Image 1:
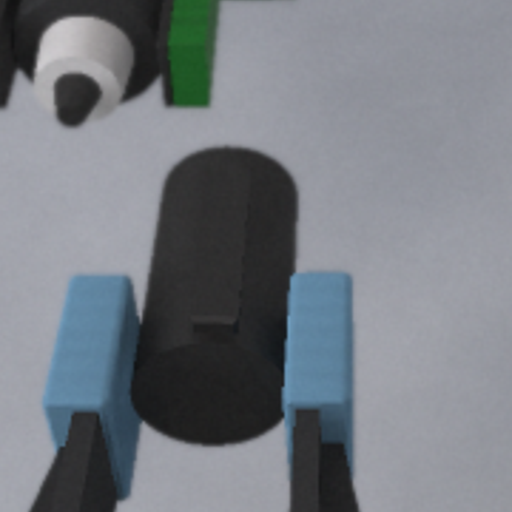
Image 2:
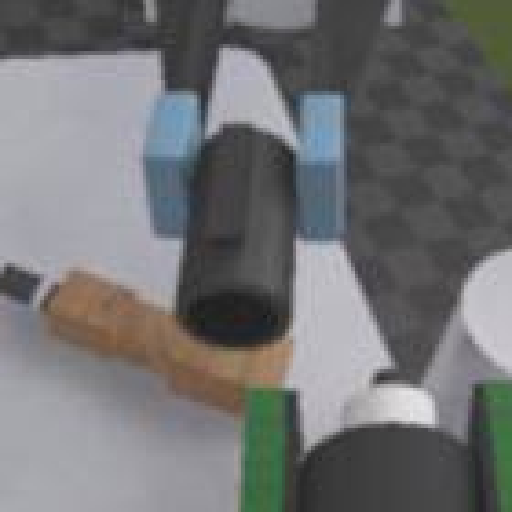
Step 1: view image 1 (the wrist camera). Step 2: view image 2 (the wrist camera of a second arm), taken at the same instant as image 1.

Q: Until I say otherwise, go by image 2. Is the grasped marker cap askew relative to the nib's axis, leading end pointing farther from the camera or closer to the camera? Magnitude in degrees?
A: farther, 1.9°
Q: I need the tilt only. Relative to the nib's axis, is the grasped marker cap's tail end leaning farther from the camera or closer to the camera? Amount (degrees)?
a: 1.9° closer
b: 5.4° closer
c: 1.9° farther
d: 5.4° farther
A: a
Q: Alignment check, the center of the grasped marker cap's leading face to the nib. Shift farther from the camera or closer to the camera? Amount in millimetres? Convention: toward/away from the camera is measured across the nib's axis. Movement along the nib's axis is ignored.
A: closer, 4.0 mm
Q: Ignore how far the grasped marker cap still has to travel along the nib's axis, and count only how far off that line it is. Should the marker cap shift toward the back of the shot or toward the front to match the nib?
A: Toward the front
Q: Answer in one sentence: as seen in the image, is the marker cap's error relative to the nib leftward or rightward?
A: Its error is leftward.
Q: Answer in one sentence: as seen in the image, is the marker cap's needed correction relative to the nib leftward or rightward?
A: Its needed correction is rightward.
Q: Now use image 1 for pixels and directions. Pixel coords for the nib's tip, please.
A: [70, 117]
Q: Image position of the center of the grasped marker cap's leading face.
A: [230, 195]
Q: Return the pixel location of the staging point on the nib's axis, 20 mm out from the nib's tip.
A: [40, 234]
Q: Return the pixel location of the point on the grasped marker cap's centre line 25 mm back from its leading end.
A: [214, 359]
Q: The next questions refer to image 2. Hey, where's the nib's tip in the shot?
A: [387, 376]
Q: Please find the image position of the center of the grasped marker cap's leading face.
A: [232, 319]
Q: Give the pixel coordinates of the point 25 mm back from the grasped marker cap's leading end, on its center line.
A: [245, 187]
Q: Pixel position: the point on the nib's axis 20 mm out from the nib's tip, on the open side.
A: [385, 258]
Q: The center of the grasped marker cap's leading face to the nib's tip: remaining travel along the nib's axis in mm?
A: 11.1 mm
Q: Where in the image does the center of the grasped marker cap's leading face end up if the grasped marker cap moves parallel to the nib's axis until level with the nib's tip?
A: [225, 386]
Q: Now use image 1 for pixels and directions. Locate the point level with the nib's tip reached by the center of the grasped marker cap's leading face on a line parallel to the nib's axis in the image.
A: [237, 132]
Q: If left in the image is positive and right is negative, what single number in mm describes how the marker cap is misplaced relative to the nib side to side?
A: -20.8 mm
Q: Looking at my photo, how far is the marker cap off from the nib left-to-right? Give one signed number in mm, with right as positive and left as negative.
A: +20.8 mm
